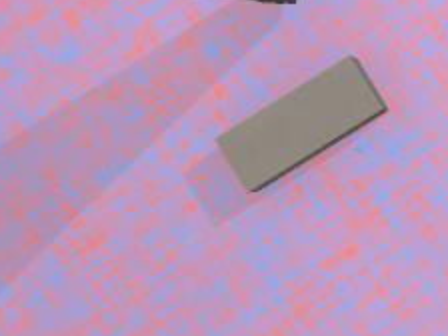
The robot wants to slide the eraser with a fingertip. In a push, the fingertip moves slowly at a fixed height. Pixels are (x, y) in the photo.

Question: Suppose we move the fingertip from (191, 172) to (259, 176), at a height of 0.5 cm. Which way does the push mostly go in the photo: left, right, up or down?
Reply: right

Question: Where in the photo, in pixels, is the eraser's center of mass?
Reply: (303, 124)

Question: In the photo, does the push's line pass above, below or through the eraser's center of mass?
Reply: Below it

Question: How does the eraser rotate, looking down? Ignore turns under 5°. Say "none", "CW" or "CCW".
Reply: CCW
